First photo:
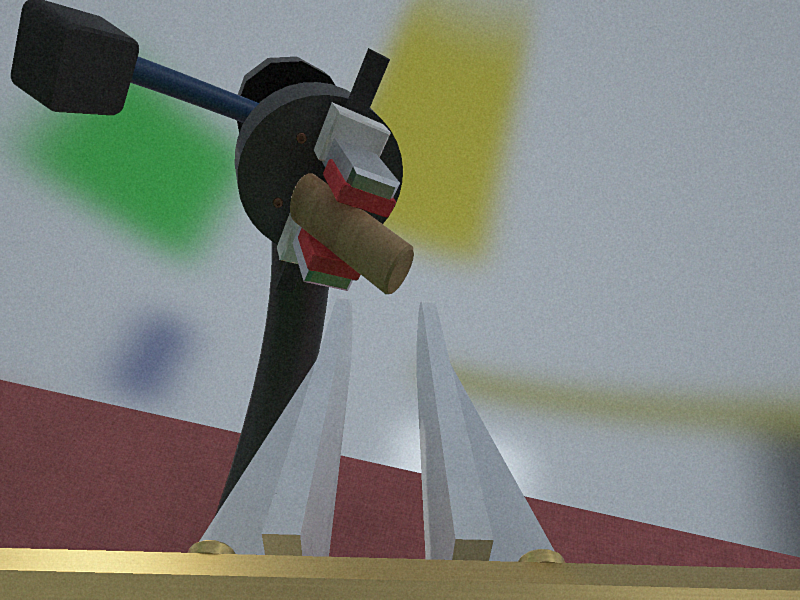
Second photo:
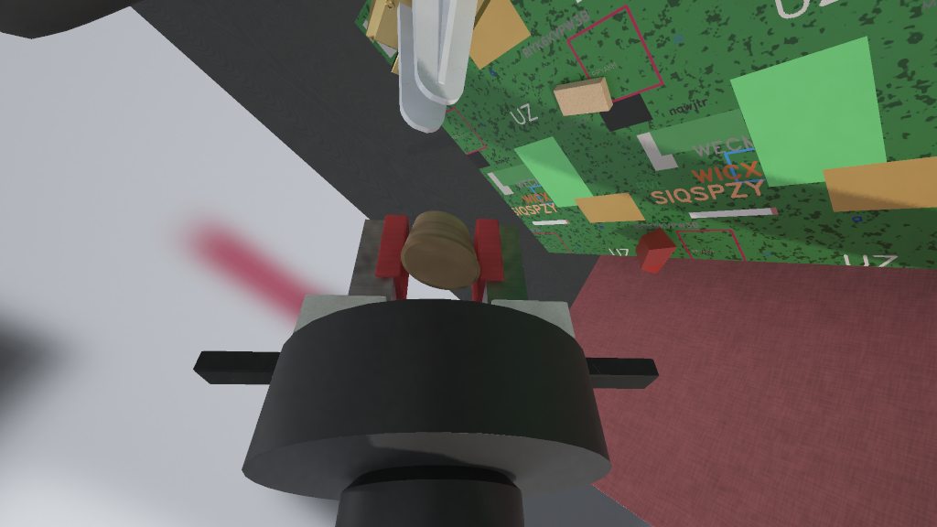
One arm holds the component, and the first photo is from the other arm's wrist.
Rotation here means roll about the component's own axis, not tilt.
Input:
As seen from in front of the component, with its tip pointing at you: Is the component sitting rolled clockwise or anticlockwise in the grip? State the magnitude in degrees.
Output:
16 degrees anticlockwise

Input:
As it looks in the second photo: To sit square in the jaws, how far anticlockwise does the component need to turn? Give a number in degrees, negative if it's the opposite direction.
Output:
+16

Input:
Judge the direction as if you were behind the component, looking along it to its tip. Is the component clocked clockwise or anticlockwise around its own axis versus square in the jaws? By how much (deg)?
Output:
16 degrees clockwise

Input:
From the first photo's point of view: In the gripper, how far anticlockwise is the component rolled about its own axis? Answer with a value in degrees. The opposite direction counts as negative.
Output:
+16
